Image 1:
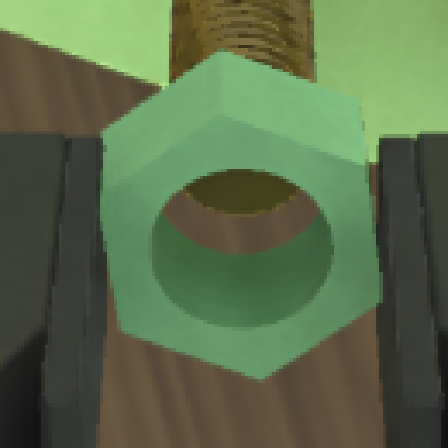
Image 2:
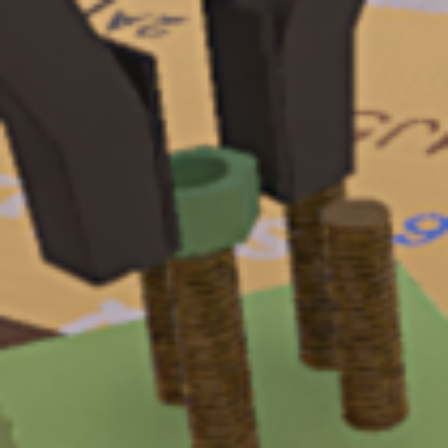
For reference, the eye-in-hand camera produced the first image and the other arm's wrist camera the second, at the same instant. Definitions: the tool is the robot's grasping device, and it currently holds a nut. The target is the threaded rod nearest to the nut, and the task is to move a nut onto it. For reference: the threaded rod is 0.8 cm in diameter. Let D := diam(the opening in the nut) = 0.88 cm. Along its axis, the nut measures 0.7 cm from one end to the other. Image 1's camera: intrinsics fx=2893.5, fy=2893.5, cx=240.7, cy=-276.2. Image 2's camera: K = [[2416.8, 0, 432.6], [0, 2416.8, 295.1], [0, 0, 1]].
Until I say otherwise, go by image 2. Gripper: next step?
It's lined up and straight, so guide it straight on.
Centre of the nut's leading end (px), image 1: [241, 177]
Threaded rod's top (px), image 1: [242, 152]
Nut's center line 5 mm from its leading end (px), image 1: [241, 229]
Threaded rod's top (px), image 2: [199, 247]
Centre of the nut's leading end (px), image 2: [197, 229]
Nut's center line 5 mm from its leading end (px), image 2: [191, 187]
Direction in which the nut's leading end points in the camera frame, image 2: [0.07, 0.89, 0.46]
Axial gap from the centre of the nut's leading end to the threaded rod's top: 2.3 mm
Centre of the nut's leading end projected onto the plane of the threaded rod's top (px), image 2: [199, 248]
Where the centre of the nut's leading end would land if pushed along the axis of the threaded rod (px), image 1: [240, 154]
